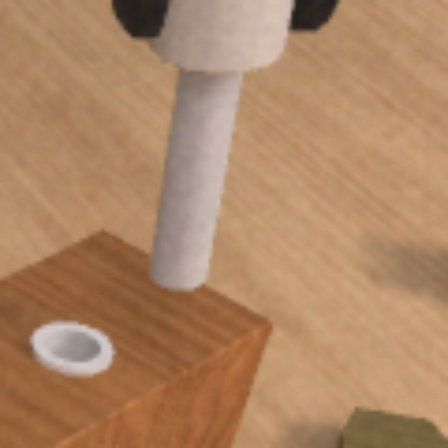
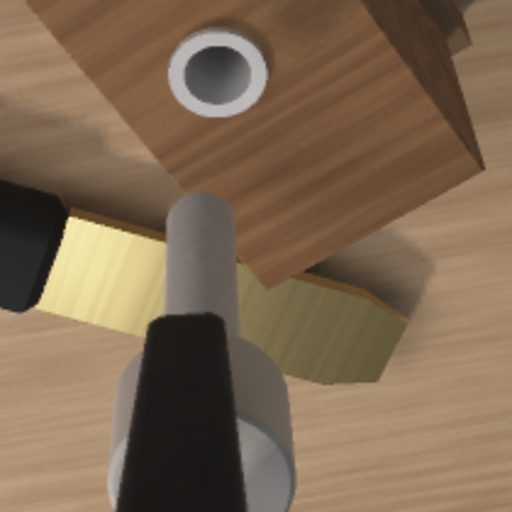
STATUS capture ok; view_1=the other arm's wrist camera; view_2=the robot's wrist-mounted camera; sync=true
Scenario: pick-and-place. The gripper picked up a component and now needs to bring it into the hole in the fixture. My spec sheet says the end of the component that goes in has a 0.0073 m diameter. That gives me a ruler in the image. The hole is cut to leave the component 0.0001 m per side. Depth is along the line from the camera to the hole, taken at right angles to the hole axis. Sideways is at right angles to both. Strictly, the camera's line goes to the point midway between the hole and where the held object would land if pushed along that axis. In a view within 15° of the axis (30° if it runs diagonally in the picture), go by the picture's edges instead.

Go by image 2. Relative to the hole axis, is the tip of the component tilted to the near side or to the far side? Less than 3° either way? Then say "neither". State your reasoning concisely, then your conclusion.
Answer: Tip at [201, 222]
10 mm back along its center line: [201, 270]
If it were straight, that would be at [201, 279]
The difference has a component of 8.5 px to the near side
At about 7.95 px/mm, that's 8.5 / 7.95 = 1.1 mm
Its back end leans asin(1.1 / 10) = 6° that way, so its tip points to the far side
Answer: Far side
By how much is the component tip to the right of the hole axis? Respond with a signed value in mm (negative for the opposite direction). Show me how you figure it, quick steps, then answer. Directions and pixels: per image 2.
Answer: Tip at [201, 222], hole at [217, 75]
Gap along the axis ≈ 12.5 mm
Pushed straight in, it lands at [200, 158]
Its miss has a component of 18.0 px left
Scale that way ≈ 8.83 px/mm
Offset = 18.0 / 8.83 = 2.0 mm
Answer: -2.0
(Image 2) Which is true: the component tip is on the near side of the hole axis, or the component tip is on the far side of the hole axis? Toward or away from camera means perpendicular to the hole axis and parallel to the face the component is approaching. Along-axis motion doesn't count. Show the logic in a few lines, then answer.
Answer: Image 2: tip at [201, 222], hole at [217, 75]
Image 1: tip at [177, 274], hole at [72, 345]
Let g be the gap along the axis, d the offset away from image 2's camera, and s the offset to the right in image 2
s ≈ -2.0 mm
In image 2 it looks 15.7 mm out along the axis: 0.5 g + 0.87 d + 0.01 s = 15.7
In image 1 it looks 11.8 mm out along the axis: 0.83 g + 0.22 d + 0.51 s = 11.8
Solving: g = 12.6 mm, d = 10.8 mm
Answer: Far side
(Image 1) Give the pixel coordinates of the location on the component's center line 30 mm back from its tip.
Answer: [212, 62]
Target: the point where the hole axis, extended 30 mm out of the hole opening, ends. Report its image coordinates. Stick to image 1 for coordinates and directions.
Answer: [120, 148]
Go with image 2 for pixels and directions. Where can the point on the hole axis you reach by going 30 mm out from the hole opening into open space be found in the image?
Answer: [221, 234]
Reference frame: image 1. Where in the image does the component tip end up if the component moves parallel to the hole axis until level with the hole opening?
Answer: [155, 351]
